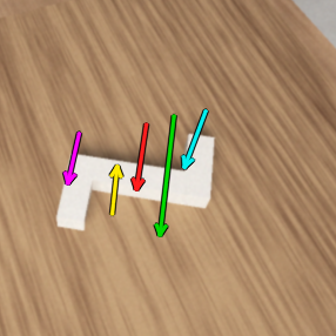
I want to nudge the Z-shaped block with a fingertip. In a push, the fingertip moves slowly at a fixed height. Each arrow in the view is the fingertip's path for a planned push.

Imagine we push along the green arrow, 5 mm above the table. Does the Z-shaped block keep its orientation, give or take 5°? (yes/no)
no
